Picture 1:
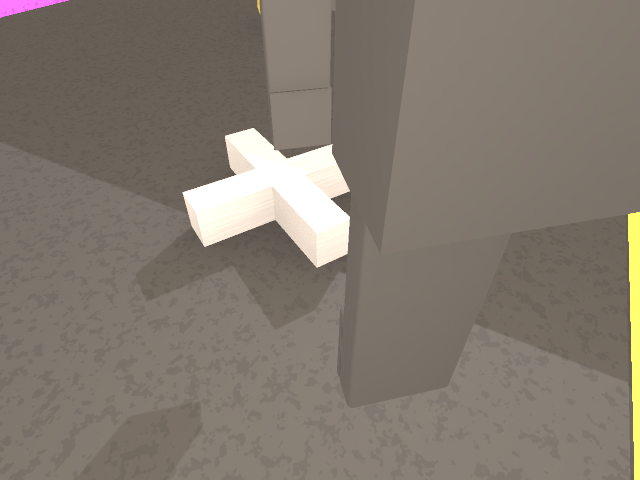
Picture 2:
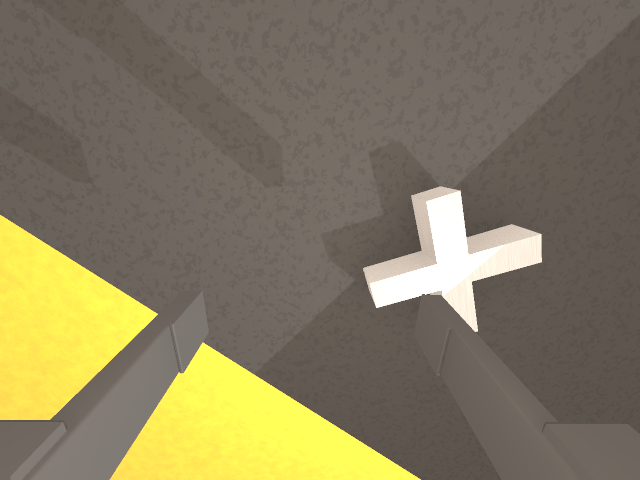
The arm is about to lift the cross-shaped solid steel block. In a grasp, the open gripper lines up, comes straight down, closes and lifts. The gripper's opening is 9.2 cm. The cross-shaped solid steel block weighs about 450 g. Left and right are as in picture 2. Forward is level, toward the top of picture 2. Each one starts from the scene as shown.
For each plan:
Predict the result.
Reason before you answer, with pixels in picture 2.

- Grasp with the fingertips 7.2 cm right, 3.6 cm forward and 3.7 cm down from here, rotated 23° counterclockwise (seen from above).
Open fingertips: (365, 243) and (534, 181)
Their height above the table: 1.4 cm
Way in: clear.
The fingers overlap it by 0.6 cm from their tips.
Width at the pads: 1.8 cm
Once gripped, the pads press on it head-on.
Weight: about 450 g
Center of mass: (445, 265), 3.3 cm horizontally from the middle of where it's gripped
The pads can hold that.
Answer: It's held firmly, and lifts cleanly.

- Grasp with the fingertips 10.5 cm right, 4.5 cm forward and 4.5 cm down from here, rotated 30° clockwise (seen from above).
Open fingertips: (438, 148) and (555, 236)
Their height above the table: 0.6 cm
Way in: clear.
The fingers overlap it by 1.4 cm from their tips.
They only catch its edge, so the first finger pushes it aside.
Answer: A finger catches its edge, and pushes it aside.
